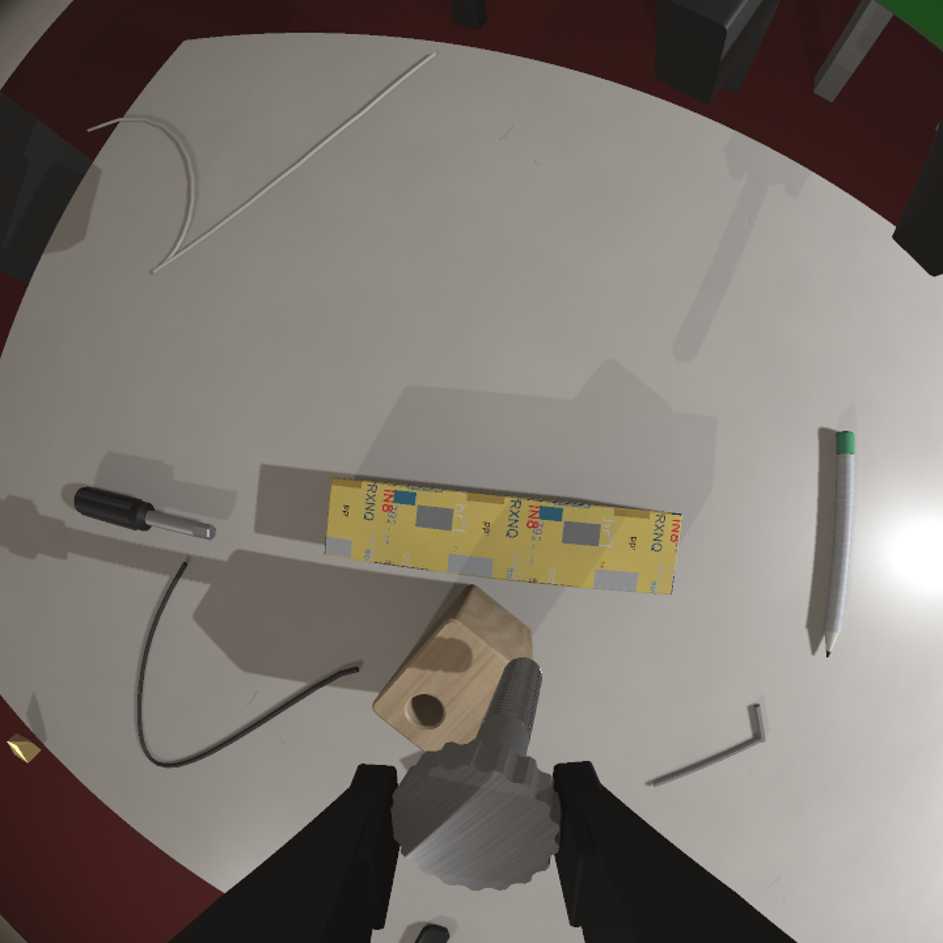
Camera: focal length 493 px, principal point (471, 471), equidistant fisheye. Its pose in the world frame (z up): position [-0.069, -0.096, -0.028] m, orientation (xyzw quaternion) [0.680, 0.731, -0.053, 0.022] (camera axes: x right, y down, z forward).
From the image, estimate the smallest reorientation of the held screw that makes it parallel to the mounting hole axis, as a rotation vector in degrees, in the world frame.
[-6, -1, 0]

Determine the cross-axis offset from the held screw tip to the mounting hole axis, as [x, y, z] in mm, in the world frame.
[21.6, -30.8, 0.0]

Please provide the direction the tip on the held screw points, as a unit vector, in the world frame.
[-0.03, 0.10, -0.99]

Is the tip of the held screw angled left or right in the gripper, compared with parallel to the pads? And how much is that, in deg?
right, 12 deg

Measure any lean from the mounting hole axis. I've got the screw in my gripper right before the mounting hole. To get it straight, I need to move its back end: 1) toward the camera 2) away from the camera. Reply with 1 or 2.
1

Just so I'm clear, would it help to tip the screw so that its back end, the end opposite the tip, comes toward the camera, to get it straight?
Yes

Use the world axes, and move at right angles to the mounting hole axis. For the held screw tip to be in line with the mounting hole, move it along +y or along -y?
-y

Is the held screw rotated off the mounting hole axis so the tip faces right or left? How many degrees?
right, 5 deg

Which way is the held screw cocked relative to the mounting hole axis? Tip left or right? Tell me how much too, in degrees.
right, 5 deg

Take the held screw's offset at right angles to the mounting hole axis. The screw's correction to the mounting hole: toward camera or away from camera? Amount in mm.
Away from camera, 26.3 mm.

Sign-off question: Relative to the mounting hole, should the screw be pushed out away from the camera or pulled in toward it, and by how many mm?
Out away from the camera, 26.3 mm

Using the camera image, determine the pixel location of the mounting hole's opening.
(424, 711)

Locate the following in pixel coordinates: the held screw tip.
(522, 674)

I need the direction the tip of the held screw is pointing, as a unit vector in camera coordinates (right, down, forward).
[0.21, 0.03, 0.98]

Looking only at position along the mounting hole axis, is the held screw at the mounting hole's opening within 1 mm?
no

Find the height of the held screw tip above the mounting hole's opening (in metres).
0.0110 m

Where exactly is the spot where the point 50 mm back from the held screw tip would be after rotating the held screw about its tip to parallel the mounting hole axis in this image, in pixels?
(521, 757)

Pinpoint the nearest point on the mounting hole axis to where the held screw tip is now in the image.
(418, 725)

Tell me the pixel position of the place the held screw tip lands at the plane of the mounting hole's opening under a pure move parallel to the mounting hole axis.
(523, 662)
